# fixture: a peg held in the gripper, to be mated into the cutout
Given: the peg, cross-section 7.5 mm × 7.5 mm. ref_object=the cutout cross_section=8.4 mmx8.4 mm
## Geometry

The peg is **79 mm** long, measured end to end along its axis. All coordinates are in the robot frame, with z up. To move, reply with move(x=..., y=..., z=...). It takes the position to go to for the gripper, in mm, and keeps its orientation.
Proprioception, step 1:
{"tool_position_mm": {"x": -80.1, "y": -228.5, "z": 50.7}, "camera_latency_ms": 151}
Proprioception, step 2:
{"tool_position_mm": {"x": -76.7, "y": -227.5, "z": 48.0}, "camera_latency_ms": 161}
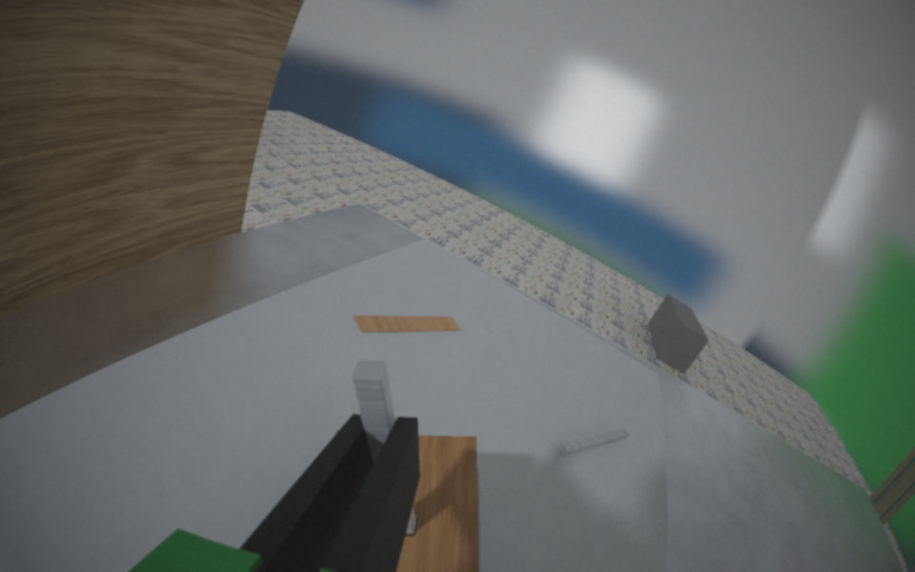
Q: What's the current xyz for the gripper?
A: {"x": -76.7, "y": -227.5, "z": 48.0}
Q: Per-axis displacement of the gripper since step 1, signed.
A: {"x": 3.4, "y": 1.0, "z": -2.7}
